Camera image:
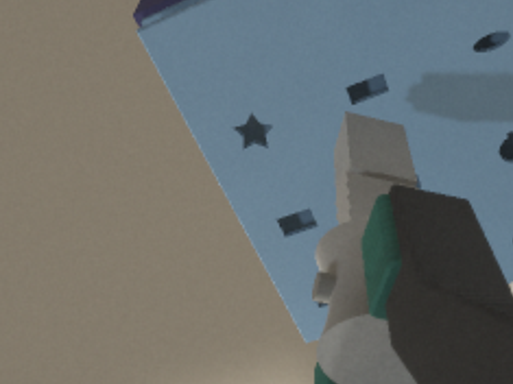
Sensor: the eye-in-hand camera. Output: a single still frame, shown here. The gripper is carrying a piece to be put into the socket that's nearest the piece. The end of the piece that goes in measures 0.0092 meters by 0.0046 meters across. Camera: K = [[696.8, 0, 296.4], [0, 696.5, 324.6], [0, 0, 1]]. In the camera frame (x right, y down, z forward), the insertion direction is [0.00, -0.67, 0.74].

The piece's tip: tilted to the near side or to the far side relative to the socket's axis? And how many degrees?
2° to the far side

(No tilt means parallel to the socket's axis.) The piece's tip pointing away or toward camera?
away

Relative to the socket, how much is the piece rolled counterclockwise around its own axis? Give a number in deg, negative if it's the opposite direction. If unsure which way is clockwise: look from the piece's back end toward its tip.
-35

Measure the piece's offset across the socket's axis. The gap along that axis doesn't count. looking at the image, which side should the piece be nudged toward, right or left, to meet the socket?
right

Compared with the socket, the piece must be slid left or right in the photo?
Right

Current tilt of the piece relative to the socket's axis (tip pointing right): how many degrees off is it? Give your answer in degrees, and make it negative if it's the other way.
0

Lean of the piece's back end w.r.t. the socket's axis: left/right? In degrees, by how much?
0°
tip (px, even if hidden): (366, 125)
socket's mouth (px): (367, 89)
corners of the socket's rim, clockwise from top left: (345, 87), (383, 72), (389, 91), (352, 105)
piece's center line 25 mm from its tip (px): (374, 178)
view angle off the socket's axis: 24°
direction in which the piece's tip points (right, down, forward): [0.02, -0.64, 0.77]
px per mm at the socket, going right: 4.2
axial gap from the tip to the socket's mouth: 0.0170 m
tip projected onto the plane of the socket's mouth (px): (361, 94)
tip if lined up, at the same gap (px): (373, 121)
